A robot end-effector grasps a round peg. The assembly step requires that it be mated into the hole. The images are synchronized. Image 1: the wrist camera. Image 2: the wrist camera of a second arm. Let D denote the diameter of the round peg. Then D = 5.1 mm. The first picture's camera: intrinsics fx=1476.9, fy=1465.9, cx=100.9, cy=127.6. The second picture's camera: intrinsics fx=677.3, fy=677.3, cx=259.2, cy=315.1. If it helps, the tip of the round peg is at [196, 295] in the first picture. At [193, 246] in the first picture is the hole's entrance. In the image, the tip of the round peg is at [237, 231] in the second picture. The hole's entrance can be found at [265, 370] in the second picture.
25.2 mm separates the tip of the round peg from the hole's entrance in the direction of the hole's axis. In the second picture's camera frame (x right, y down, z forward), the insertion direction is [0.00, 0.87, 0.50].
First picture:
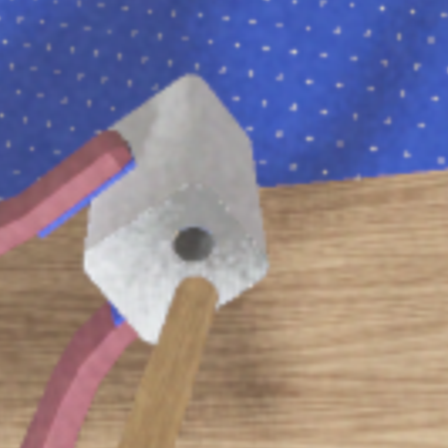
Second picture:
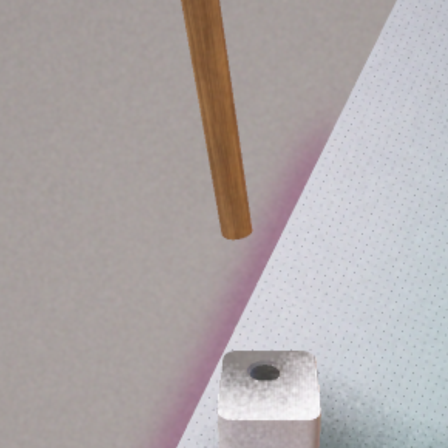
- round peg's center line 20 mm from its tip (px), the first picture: [168, 380]
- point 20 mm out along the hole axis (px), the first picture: [196, 318]
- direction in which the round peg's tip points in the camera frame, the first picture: [0.20, -0.33, 0.92]
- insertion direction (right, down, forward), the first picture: [0.04, -0.35, 0.93]
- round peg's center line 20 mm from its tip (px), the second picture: [218, 113]
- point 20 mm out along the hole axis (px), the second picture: [265, 269]
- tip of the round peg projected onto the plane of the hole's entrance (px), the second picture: [239, 360]
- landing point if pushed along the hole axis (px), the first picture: [193, 207]

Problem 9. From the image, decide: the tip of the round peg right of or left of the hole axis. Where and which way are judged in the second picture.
left

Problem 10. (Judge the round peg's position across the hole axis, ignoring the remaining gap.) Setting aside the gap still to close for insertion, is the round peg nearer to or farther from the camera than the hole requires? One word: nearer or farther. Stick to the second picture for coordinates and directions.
farther

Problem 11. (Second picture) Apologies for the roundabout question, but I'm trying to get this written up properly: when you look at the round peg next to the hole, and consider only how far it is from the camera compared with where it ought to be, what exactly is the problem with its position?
It's too far from the camera

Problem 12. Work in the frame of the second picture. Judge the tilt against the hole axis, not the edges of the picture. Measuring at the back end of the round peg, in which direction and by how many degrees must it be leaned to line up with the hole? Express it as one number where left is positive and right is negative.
-6.6°

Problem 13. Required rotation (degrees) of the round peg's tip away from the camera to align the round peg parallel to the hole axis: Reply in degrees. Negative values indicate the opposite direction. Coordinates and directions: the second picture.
-6.7
